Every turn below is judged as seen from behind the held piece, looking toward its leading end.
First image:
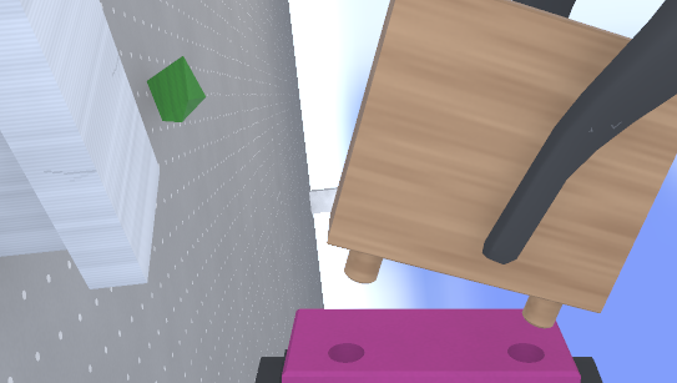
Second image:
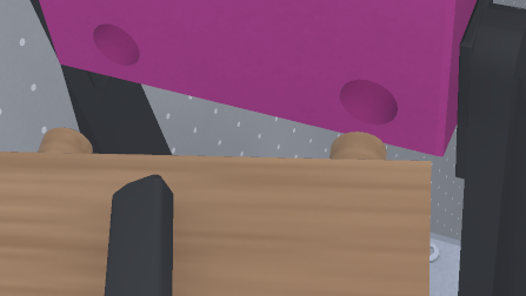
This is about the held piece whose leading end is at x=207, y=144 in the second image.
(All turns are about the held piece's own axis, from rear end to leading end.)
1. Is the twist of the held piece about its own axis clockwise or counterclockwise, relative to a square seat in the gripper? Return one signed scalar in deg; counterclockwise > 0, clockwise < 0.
-17

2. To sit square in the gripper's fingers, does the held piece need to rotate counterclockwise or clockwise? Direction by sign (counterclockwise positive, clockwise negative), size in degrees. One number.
+17
